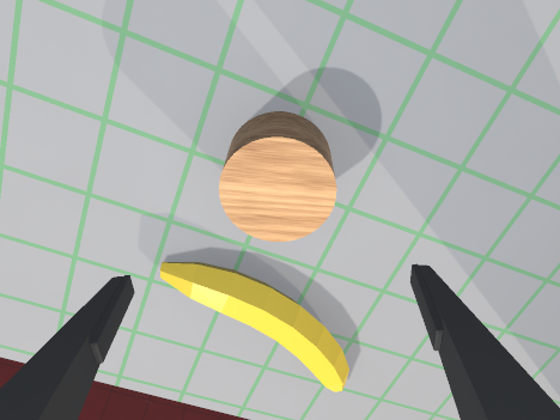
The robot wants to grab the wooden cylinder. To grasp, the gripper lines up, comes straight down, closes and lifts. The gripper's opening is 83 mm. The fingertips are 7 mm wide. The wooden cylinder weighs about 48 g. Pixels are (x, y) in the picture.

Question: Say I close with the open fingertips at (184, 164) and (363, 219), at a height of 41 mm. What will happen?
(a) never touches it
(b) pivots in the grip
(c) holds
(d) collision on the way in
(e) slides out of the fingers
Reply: a
